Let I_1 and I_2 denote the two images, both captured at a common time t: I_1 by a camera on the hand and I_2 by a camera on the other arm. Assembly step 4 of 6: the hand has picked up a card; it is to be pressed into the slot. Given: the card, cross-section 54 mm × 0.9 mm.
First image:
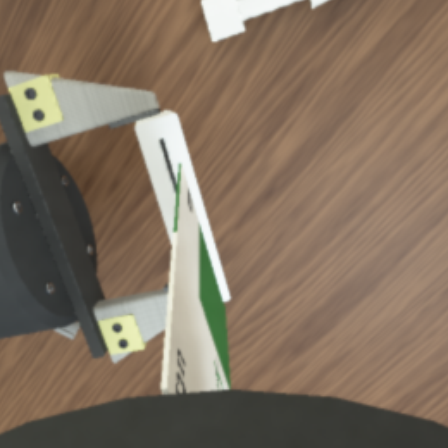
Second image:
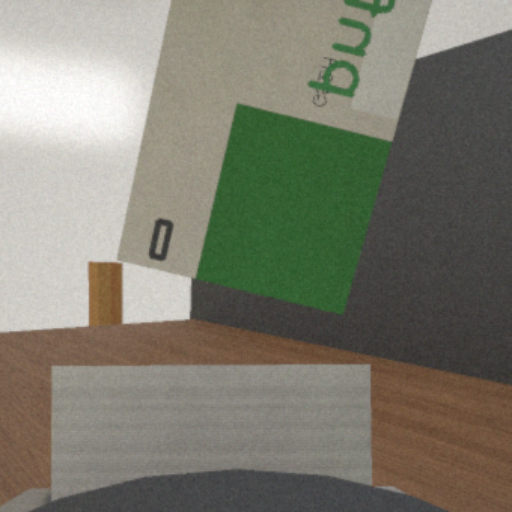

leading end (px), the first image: [204, 241]
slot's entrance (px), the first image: [185, 217]
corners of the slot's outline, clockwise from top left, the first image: [159, 141], [164, 140], [208, 286], [204, 288]
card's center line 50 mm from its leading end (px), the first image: [205, 352]
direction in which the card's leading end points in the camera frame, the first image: [0.03, -0.56, 0.83]
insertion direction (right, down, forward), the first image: [-0.06, -0.31, 0.95]
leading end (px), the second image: [229, 287]
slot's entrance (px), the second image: [210, 365]
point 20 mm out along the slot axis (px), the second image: [209, 276]
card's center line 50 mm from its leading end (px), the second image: [285, 61]
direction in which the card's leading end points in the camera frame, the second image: [-0.23, 0.96, 0.14]
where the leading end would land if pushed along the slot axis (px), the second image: [230, 365]
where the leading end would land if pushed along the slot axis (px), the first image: [198, 227]
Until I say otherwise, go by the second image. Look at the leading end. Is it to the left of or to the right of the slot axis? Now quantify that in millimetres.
right, 4.6 mm
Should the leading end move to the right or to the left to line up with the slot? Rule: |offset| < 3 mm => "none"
left
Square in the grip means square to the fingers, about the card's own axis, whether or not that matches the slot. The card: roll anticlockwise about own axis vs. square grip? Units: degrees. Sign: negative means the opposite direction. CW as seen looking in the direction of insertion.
15
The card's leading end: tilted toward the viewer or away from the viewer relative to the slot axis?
away
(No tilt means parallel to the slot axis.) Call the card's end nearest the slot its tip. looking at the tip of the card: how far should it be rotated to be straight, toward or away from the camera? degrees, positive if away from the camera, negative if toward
-9°
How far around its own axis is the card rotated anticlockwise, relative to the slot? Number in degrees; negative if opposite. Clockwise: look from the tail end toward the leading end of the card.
0
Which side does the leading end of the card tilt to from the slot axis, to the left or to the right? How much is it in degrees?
left, 14°
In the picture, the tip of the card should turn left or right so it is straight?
right
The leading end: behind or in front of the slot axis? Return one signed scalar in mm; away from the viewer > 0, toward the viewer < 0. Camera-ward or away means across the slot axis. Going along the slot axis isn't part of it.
3.6
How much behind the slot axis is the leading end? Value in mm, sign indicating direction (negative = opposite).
3.6
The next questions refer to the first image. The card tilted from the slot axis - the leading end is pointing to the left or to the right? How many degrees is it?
right, 5°
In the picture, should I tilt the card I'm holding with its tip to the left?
Yes
